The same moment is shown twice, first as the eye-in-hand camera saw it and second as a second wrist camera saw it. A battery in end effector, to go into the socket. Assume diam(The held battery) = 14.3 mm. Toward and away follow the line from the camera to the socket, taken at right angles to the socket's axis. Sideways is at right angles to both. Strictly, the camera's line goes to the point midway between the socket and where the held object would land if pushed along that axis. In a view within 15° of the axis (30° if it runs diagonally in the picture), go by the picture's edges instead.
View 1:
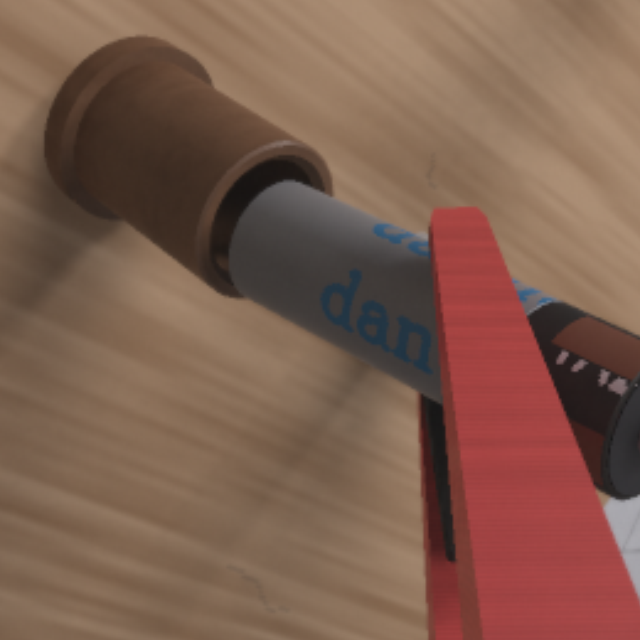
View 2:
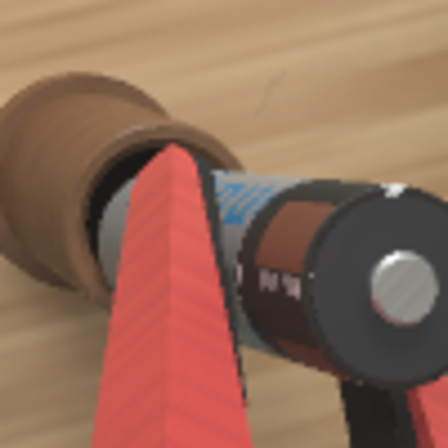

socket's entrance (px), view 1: (268, 222)
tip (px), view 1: (273, 240)
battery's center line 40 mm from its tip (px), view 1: (562, 383)
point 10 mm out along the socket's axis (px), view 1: (323, 260)
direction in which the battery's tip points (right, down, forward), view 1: [-0.65, -0.27, 0.72]
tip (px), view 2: (169, 242)
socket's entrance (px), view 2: (162, 224)
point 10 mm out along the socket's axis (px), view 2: (196, 242)
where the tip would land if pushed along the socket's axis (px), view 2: (161, 238)
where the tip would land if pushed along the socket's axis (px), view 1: (260, 230)
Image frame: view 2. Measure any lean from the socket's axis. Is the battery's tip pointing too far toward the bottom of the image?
Yes
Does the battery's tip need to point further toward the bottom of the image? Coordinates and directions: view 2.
No
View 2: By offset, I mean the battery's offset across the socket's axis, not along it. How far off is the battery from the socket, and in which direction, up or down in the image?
1.2 mm down
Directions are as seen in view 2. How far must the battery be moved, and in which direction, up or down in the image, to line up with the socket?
1.2 mm up
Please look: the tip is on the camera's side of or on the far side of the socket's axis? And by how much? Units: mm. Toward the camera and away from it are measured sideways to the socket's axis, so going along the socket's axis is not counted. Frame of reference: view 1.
camera's side, 0.3 mm
